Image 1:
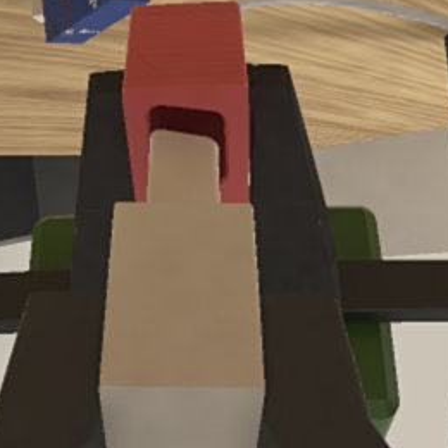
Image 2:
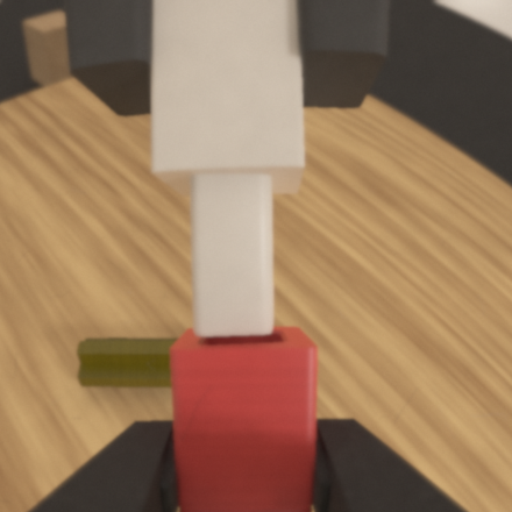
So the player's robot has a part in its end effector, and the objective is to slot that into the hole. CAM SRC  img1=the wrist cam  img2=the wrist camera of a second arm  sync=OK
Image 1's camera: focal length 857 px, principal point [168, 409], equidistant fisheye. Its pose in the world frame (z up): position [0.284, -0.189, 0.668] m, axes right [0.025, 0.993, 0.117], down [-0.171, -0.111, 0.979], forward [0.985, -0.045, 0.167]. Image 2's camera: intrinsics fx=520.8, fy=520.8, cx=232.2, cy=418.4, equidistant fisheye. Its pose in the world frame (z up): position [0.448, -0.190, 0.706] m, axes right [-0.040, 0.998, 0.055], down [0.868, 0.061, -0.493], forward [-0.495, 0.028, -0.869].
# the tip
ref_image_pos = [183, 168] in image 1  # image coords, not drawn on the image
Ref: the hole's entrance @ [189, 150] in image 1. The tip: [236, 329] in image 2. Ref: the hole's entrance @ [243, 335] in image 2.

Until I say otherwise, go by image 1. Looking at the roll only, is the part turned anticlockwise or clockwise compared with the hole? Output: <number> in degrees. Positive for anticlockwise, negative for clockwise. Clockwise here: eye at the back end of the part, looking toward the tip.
-4

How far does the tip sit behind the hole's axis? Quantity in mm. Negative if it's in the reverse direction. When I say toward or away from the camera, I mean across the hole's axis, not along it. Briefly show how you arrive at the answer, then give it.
Image 1: tip at [183, 168], hole at [189, 150]
Image 2: tip at [236, 329], hole at [243, 335]
Let g be the gap along the axis, d the offset away from image 1's camera, and s the offset to the right in image 1
s ≈ -0.7 mm
In image 1 it looks 2.6 mm out along the axis: 0.62 g + 0.78 d = 2.6
In image 2 it looks 0.9 mm out along the axis: 0.99 g - 0.13 d - 0.01 s = 0.9
Solving: g = 1.2 mm, d = 2.4 mm
Answer: 2.4

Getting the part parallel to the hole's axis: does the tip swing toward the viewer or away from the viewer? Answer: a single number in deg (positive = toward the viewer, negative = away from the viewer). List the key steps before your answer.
If it were straight, the part would be seen about 40° from end-on
It's seen about 40° from end-on
Its back end leans 40 - 40 = 0°
Answer: 0

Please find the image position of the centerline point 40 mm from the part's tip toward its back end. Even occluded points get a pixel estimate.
[181, 401]

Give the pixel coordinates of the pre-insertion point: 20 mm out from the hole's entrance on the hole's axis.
[188, 250]

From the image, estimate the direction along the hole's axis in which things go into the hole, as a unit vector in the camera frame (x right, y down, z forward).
[0.02, -0.83, 0.56]

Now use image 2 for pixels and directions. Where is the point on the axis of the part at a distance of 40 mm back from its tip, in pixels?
[231, 31]

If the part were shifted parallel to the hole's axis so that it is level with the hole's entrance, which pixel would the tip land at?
[237, 338]

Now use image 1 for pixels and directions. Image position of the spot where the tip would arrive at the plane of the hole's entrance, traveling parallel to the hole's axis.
[183, 163]
